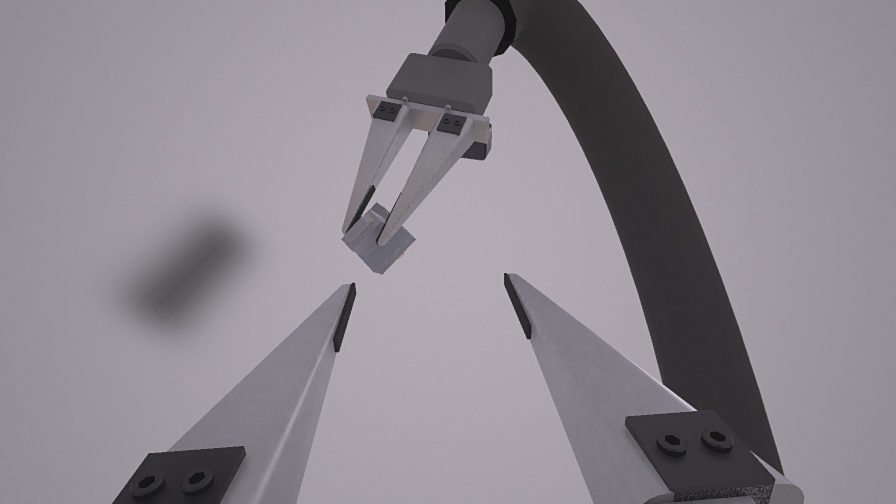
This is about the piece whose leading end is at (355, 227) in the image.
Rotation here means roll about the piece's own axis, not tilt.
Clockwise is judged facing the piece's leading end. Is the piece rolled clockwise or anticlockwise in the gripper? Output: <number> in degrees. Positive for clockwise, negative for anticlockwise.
28
